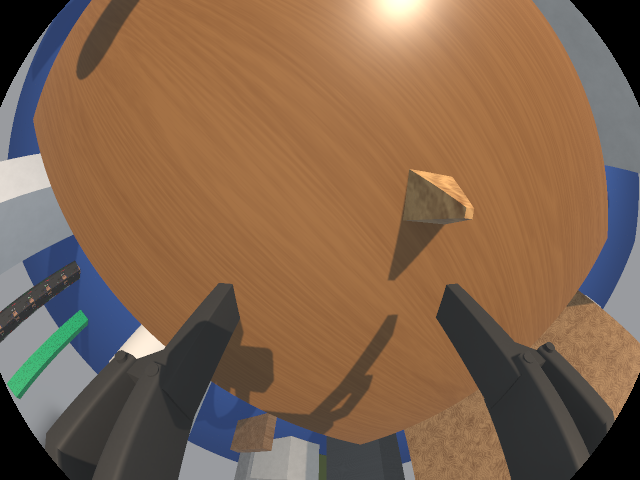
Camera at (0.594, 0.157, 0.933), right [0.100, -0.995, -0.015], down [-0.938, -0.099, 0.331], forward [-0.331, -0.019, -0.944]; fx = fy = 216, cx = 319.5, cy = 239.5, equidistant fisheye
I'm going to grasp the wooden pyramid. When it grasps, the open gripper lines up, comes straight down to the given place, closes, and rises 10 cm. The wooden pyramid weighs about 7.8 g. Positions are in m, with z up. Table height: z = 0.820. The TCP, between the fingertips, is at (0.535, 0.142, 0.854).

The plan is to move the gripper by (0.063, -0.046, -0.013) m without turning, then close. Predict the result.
It's held firmly, and lifts cleanly.

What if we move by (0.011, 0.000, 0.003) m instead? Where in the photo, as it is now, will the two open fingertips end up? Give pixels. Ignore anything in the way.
(232, 286) and (450, 286)
